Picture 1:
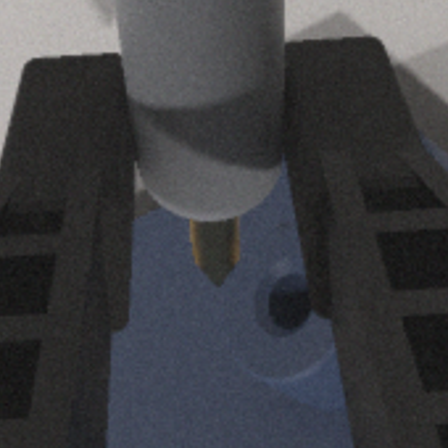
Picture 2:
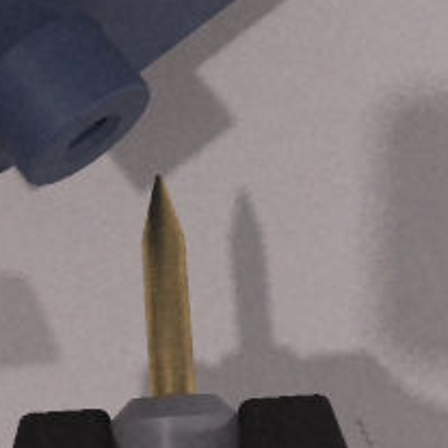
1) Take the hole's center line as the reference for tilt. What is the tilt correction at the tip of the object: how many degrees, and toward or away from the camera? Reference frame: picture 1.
27° toward the camera
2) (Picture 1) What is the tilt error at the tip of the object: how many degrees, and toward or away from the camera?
27° away from the camera
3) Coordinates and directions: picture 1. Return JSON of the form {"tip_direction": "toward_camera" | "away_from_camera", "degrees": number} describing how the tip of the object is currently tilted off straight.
{"tip_direction": "away_from_camera", "degrees": 27}
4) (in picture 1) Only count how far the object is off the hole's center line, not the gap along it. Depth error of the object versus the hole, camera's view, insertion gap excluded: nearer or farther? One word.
farther
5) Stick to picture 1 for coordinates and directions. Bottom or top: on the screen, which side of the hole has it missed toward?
bottom
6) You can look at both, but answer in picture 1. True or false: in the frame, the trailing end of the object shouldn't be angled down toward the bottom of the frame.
False
